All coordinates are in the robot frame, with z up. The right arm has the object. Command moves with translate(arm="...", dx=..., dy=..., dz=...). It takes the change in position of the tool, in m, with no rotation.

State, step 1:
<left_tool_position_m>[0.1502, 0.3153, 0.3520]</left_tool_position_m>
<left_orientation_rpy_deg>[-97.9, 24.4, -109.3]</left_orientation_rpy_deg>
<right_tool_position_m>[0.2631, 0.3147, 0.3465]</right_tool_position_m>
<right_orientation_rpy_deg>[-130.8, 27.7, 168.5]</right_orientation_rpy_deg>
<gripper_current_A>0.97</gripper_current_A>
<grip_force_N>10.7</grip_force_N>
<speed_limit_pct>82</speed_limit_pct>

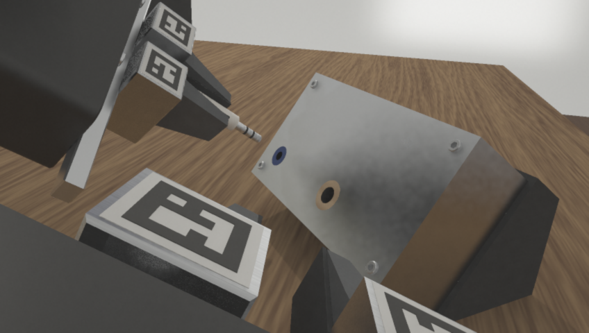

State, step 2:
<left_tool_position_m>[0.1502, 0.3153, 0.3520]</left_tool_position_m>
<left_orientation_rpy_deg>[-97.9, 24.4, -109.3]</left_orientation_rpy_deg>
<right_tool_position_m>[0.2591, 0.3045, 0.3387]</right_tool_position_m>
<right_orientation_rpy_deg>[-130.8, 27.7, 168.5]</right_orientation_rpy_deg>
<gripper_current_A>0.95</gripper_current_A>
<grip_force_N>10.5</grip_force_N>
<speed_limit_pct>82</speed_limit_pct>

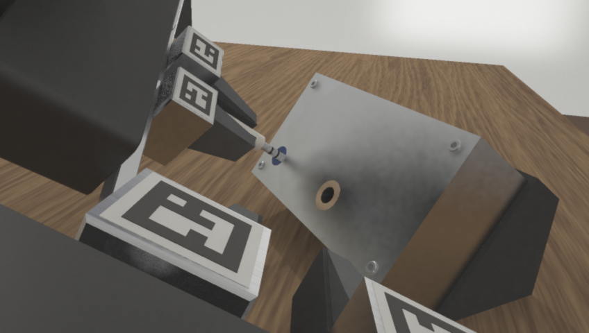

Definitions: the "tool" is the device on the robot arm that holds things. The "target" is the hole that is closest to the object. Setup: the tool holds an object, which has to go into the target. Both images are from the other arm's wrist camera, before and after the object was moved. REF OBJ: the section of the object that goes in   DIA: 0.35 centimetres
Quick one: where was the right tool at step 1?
[0.2631, 0.3147, 0.3465]
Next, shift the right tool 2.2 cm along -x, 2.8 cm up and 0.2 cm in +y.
translate(arm="right", dx=-0.0220, dy=0.0020, dz=0.0280)
